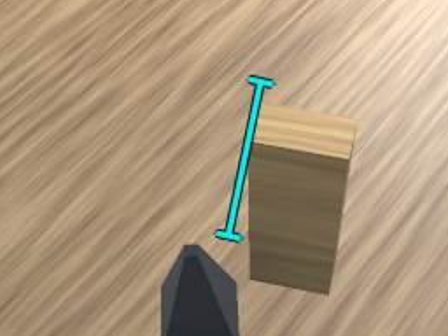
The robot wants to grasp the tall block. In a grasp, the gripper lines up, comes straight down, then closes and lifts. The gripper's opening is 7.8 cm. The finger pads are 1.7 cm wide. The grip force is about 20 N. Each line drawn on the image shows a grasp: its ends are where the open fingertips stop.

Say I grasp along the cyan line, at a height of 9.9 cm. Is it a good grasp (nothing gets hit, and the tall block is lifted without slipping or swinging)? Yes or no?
Yes
